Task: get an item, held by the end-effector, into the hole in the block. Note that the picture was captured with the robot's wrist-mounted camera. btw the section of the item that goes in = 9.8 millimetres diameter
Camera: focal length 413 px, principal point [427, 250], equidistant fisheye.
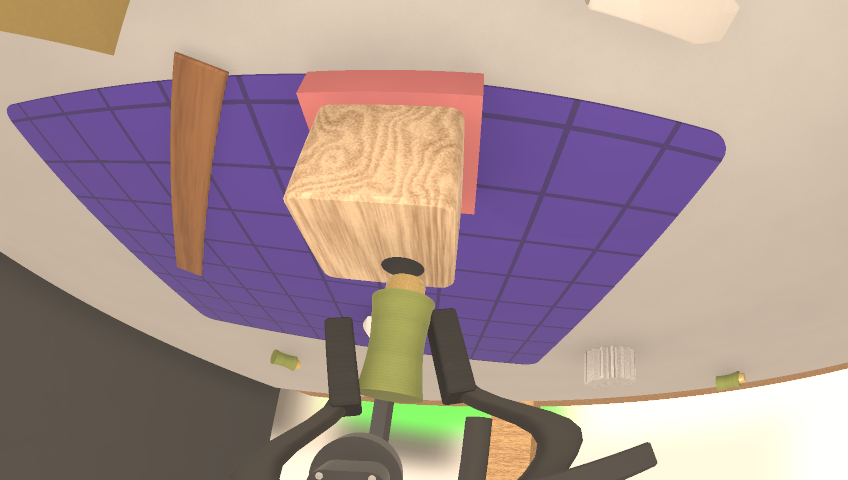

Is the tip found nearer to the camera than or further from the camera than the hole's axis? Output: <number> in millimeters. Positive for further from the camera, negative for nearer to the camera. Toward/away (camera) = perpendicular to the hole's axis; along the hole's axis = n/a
-0.8
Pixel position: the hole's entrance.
[402, 267]
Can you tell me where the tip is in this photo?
[406, 281]
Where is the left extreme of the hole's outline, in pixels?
[381, 264]
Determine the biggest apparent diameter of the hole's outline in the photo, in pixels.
44 px
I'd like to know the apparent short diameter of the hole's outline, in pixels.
19 px
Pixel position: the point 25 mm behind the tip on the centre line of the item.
[391, 379]
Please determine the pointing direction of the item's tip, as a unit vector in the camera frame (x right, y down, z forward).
[0.12, -0.87, 0.49]
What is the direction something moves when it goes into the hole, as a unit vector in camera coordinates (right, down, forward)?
[0.12, -0.87, 0.49]
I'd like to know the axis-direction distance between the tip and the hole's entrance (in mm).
3.9 mm
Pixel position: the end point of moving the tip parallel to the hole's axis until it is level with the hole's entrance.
[408, 267]
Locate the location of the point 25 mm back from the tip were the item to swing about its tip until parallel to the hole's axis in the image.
[391, 379]
